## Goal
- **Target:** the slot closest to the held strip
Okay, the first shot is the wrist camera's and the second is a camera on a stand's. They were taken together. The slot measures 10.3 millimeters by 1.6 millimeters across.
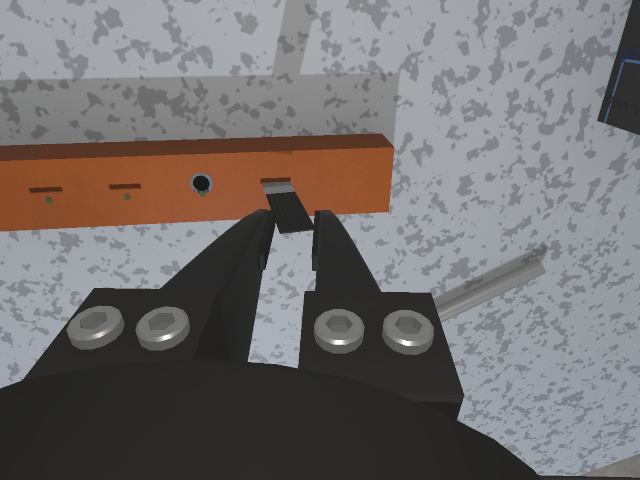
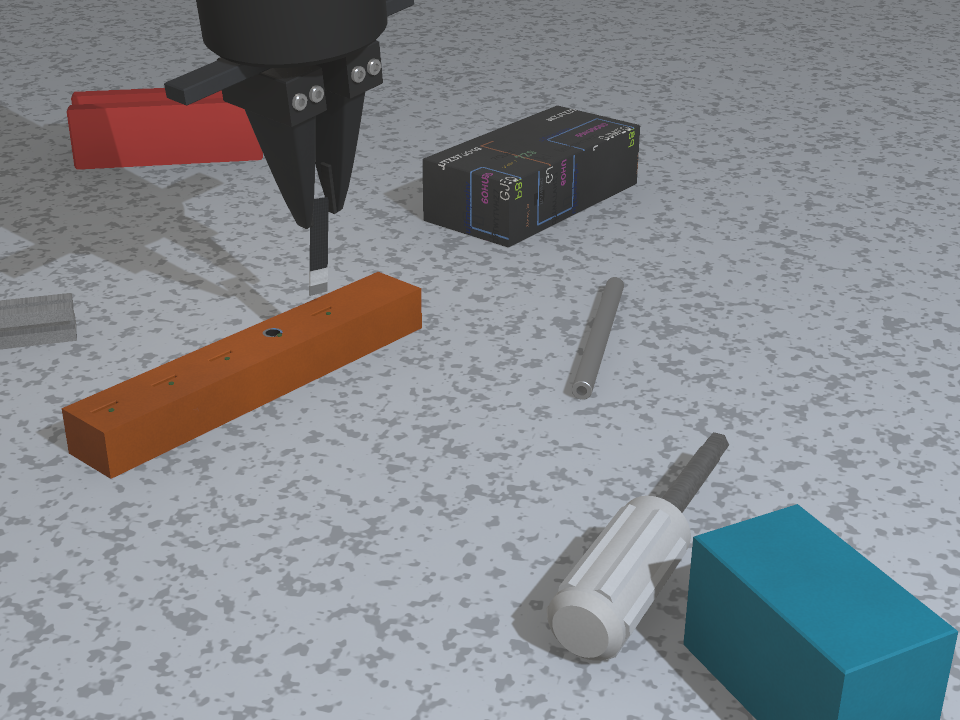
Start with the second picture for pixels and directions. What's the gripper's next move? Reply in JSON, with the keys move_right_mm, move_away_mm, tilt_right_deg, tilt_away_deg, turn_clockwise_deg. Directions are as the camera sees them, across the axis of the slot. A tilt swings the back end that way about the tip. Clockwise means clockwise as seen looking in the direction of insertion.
{"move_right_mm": 0.9, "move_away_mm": -1.3, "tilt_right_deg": -4, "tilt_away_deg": -7, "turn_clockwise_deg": 0}
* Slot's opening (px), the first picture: [275, 180]
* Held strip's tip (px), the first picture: [276, 183]
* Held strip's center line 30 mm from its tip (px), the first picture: [291, 218]
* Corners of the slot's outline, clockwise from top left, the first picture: [260, 178], [289, 177], [290, 181], [261, 183]
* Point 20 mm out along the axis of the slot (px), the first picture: [276, 203]
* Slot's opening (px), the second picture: [321, 311]
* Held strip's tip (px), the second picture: [318, 293]
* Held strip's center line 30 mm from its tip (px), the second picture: [319, 220]
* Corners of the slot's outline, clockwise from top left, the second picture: [310, 314], [329, 306], [332, 307], [313, 315]
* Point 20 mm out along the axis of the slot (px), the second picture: [319, 265]
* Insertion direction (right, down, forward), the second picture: [0.00, 0.88, 0.47]
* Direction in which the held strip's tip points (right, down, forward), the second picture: [-0.05, 0.94, 0.34]
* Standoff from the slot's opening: 7.2 mm
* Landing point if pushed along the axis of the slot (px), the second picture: [319, 309]
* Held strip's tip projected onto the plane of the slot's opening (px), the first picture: [275, 175]
